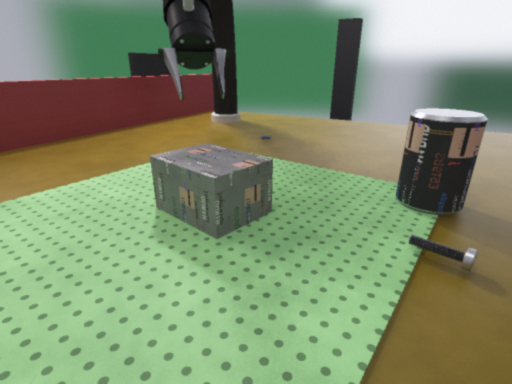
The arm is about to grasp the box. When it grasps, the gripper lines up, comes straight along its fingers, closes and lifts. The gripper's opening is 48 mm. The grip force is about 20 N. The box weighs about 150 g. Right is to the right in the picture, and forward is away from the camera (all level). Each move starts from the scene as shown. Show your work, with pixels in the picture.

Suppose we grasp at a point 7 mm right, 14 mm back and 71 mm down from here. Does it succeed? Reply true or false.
Open fingertips: [190, 154] and [227, 152]
Their height above the table: 51 mm
Way in: clear.
The fingers overlap it by 9 mm from their tips.
They only catch its edge, so the first finger pushes it aside.
Answer: false

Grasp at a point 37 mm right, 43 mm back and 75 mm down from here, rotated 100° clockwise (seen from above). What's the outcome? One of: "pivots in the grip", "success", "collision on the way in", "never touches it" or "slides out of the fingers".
Open fingertips: [230, 157] and [232, 169]
Their height above the table: 46 mm
Way in: a finger hits the box at [255, 155].
Answer: collision on the way in

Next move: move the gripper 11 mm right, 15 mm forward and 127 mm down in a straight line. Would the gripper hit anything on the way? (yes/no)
Path of the gripper's tip: [202, 96] to [216, 185]
Height above the table: 121 mm to -5 mm
After 119 mm, a finger hits the table at [232, 180].
Answer: yes
